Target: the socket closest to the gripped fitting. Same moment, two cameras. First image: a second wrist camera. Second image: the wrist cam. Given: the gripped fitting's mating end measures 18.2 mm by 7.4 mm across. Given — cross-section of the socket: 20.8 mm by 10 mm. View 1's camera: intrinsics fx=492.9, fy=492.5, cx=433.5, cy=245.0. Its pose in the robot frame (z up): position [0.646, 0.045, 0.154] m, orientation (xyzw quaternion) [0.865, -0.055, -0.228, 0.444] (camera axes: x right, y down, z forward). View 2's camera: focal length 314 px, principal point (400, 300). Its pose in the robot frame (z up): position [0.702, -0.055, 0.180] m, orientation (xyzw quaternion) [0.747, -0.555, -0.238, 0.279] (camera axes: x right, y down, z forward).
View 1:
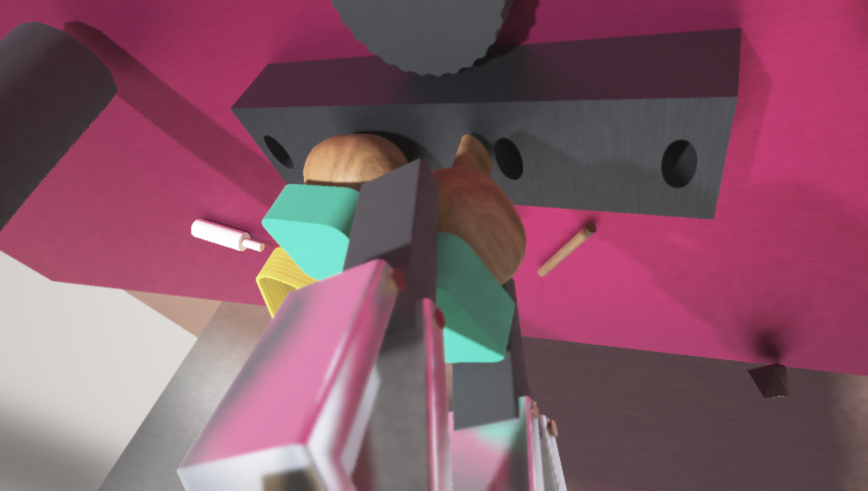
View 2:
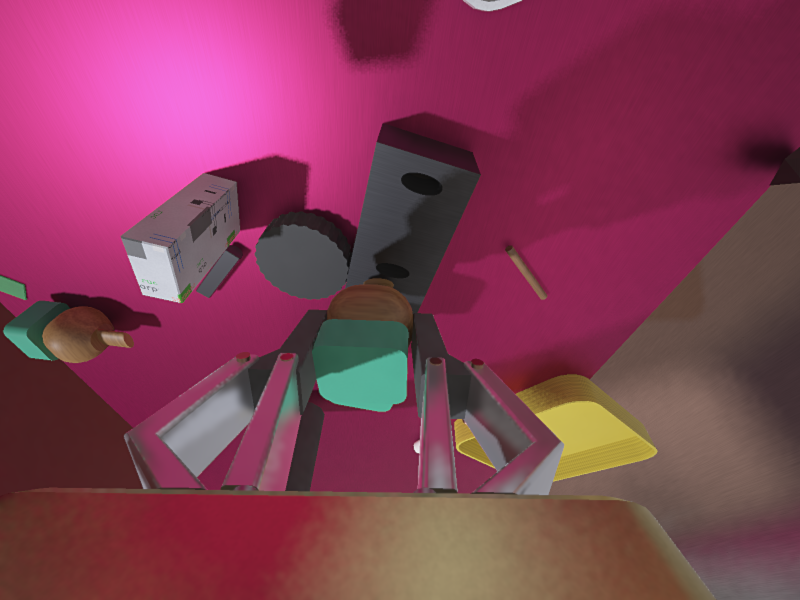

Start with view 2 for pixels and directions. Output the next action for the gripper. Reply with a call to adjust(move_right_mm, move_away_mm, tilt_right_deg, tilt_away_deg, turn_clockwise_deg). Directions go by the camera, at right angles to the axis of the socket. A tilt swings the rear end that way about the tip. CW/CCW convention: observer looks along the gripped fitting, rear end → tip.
adjust(7.5, -8.4, 1, 6, 16)

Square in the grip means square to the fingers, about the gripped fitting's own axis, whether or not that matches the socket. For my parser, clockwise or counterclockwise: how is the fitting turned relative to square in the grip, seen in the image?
counterclockwise

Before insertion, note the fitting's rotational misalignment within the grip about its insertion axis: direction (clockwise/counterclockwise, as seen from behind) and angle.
Counterclockwise, 3°
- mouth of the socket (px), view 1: (508, 159)
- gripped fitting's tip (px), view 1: (477, 152)
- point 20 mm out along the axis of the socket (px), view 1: (493, 201)
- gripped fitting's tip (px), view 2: (378, 283)
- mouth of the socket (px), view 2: (392, 270)
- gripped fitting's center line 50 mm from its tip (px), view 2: (367, 341)
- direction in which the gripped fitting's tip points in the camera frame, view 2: [0.05, -0.60, 0.80]
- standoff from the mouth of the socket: 3 mm
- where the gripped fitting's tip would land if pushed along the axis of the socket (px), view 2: (379, 280)
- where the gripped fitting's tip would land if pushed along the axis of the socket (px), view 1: (480, 146)
